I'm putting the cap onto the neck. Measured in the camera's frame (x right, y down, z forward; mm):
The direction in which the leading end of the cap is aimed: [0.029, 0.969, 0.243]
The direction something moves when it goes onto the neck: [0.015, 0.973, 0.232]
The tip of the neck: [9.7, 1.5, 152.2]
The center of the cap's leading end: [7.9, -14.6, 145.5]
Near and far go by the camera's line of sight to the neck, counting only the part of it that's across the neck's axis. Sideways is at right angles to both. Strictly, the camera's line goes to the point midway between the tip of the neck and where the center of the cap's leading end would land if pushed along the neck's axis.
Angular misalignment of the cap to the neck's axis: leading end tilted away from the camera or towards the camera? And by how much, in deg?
Away, 1 deg
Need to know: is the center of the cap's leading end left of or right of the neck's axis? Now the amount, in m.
Left, 0.0014 m
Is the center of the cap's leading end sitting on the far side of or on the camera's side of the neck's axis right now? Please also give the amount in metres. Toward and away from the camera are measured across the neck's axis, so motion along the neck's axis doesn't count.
Camera's side, 0.0029 m
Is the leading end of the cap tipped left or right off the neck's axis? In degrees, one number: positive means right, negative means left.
1
